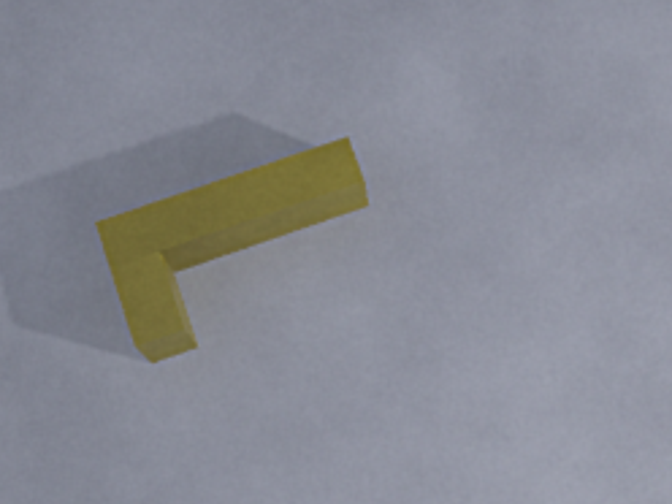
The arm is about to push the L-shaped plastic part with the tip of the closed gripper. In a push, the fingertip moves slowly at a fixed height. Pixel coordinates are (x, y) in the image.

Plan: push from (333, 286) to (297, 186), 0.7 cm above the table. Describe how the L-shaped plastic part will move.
It slides, and turns counterclockwise by about 25° (seen from above).
